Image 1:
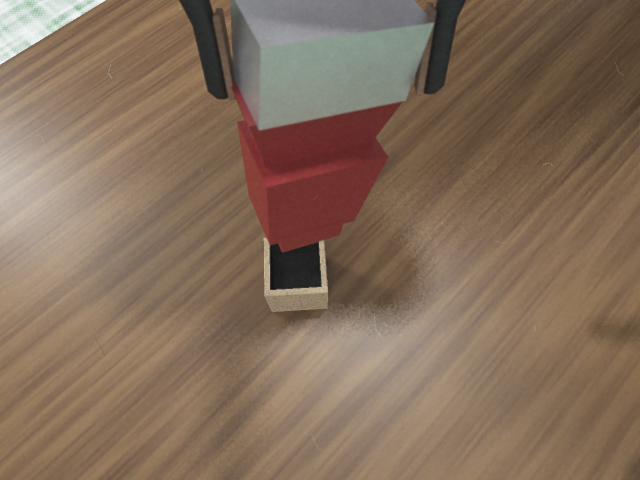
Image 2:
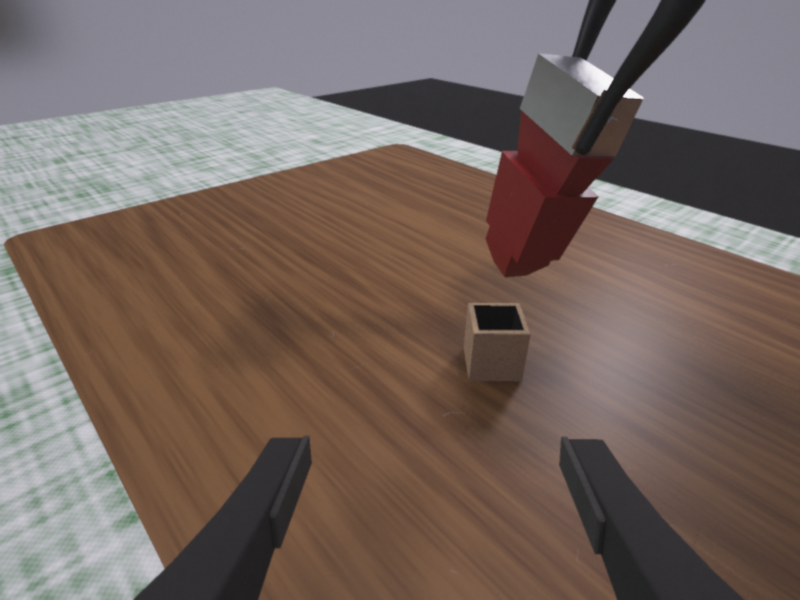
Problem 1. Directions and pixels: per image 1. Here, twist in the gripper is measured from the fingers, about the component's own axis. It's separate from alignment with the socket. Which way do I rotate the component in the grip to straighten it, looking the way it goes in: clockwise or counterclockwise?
clockwise

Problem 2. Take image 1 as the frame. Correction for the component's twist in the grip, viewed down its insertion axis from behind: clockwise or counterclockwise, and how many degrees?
Clockwise 23°

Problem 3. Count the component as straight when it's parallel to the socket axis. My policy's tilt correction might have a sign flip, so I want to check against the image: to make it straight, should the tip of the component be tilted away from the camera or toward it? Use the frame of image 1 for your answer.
The tip should be tilted away from the camera.

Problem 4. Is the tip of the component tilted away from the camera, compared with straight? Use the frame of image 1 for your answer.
No

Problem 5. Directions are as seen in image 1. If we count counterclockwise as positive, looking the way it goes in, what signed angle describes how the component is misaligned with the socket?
19°

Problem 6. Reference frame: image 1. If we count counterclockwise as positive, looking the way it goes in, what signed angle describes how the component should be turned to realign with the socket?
-19°

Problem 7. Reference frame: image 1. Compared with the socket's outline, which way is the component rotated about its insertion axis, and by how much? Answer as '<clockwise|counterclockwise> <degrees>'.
counterclockwise 19

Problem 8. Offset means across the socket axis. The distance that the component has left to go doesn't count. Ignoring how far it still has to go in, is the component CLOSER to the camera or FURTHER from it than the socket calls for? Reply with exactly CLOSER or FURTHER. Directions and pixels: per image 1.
FURTHER

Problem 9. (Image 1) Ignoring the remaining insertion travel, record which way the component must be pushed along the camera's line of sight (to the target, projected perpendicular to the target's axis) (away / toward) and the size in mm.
Toward, 1.5 mm

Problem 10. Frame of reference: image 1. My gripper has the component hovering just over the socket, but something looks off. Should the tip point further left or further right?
Further right.

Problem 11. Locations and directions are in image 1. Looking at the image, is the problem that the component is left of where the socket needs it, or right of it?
It's right of it.

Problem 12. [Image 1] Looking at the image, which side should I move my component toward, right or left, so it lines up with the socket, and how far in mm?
Left, 3.0 mm

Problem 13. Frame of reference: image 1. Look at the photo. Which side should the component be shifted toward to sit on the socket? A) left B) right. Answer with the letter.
A
